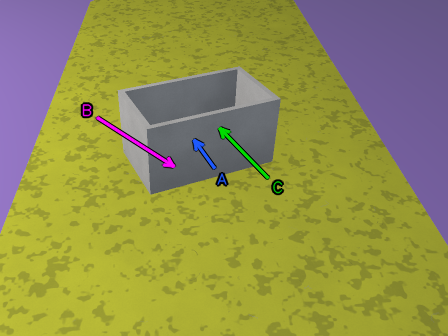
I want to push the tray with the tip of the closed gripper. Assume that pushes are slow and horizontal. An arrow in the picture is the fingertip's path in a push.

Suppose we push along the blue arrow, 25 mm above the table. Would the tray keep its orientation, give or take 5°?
No.
